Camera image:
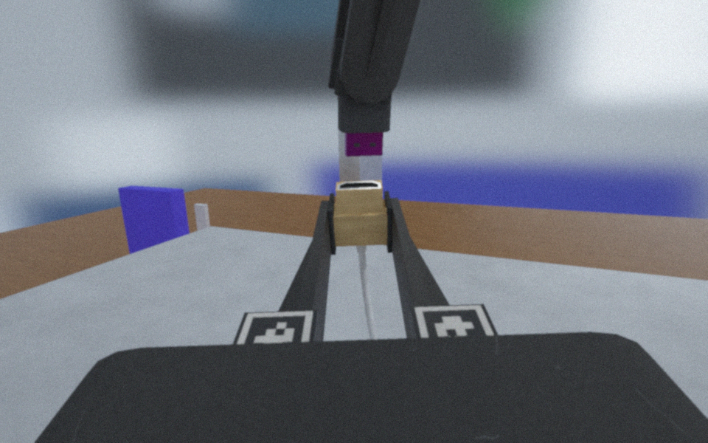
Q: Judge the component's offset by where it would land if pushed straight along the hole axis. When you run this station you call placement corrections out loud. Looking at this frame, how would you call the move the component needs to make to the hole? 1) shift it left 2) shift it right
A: 1
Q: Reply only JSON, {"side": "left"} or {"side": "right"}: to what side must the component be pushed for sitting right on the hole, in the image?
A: {"side": "left"}
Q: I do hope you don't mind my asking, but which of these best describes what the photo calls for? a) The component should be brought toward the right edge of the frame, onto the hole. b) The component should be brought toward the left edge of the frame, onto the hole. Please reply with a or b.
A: b
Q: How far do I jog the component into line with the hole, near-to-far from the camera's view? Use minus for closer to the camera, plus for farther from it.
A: -6 mm
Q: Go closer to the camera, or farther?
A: Closer.
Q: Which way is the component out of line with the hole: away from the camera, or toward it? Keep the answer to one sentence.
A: It is out of line away from the camera.
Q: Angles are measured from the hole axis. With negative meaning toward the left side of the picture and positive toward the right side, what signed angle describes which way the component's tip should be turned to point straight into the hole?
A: +3°
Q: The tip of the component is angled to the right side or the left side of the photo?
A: It is angled to the left side.
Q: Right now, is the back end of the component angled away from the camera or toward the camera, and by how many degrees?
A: Away from the camera, 8 degrees
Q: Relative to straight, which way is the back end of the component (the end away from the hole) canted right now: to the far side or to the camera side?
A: Far side
